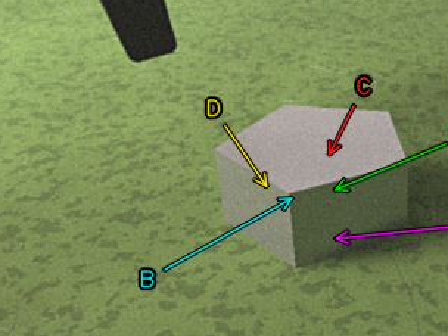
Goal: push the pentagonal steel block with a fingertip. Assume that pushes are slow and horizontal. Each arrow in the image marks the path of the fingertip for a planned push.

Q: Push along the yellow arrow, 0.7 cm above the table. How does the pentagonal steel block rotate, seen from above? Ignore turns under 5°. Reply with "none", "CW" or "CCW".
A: CCW
